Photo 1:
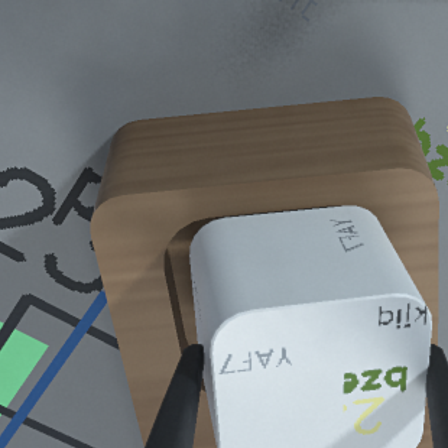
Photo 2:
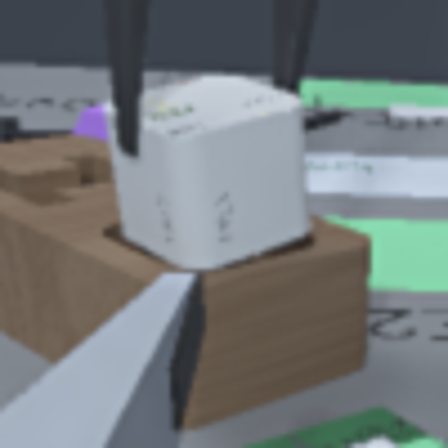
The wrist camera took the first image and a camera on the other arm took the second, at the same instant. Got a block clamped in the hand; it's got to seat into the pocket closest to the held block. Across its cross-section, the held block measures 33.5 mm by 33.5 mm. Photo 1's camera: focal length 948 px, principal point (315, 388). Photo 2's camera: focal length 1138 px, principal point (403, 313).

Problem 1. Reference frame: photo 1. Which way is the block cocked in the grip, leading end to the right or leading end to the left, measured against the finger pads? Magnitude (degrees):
Left, 12°
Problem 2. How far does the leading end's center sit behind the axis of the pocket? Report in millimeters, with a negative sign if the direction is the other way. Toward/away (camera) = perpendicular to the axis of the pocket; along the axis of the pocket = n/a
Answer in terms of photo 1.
-4
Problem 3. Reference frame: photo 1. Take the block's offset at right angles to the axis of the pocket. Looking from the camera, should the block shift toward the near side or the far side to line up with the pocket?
Far side
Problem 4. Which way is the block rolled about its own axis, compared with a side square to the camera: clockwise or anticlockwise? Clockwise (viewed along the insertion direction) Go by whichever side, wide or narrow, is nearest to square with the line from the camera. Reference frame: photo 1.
Clockwise
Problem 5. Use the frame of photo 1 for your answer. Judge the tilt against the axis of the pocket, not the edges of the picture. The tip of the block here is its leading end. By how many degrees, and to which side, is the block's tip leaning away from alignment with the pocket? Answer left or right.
8 degrees, left
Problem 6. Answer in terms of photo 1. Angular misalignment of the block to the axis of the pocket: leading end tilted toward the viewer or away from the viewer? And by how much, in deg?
Away, 1°
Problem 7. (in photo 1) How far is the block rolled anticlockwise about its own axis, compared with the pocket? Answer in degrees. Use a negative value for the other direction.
-4
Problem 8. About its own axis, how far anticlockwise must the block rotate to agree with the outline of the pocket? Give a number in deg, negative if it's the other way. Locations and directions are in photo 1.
4
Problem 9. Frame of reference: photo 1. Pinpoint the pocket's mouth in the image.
(282, 309)
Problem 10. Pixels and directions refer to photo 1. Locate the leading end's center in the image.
(288, 296)
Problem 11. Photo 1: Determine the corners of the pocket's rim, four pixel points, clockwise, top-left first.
(154, 223), (387, 200), (392, 383), (190, 403)
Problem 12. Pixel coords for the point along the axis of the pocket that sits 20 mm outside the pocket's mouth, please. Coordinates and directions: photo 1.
(286, 375)
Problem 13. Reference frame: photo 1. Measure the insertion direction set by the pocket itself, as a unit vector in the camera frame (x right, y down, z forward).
[-0.06, -0.62, 0.78]
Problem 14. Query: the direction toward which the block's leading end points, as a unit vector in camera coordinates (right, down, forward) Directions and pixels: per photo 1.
[-0.21, -0.59, 0.78]
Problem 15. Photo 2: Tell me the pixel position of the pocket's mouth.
(210, 236)
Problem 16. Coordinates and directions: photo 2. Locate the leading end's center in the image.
(217, 230)
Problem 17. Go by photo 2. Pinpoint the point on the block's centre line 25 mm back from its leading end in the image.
(204, 122)
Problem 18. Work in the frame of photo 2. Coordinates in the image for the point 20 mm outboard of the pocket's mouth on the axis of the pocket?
(210, 149)
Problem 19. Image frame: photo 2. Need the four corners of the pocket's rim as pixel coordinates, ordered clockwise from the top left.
(85, 229), (225, 202), (333, 242), (191, 277)
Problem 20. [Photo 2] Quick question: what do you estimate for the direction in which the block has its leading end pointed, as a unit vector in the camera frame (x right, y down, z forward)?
[0.03, 0.89, 0.46]
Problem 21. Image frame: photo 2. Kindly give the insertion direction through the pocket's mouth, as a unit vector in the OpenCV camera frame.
[-0.06, 0.93, 0.36]
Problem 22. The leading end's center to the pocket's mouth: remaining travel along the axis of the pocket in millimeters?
3 mm
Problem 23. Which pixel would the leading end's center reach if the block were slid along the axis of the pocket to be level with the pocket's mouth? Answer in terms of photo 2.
(217, 242)
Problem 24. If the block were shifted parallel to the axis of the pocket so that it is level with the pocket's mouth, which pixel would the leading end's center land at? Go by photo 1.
(287, 288)
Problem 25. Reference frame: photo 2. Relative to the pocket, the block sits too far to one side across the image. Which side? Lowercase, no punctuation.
right
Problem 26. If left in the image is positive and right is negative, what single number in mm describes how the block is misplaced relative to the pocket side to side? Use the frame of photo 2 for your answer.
-2 mm
